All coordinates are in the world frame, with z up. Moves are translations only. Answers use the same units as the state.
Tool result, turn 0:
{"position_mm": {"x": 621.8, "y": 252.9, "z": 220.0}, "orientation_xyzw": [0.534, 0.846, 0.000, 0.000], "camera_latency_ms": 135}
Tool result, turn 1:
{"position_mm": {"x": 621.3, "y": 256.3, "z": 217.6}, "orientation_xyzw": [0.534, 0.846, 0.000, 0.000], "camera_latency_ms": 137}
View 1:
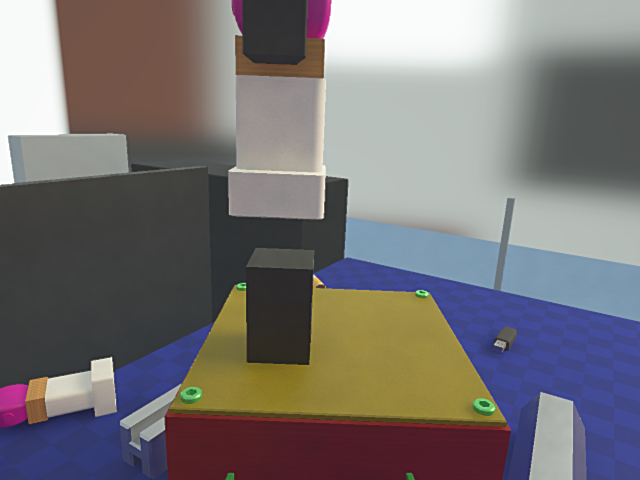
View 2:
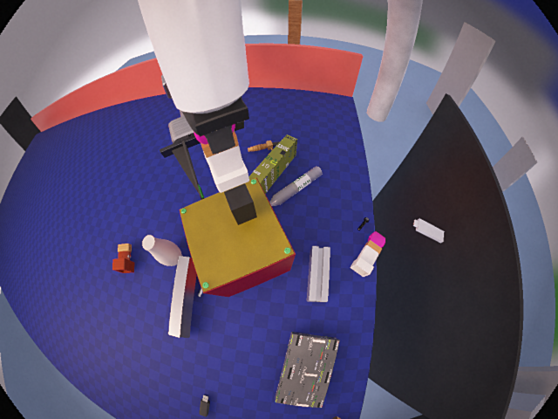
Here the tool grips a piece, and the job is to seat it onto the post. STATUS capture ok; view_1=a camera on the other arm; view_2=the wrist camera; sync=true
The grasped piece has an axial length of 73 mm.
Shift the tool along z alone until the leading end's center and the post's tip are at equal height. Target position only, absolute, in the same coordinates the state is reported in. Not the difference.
{"x": 621.3, "y": 256.3, "z": 196.6}
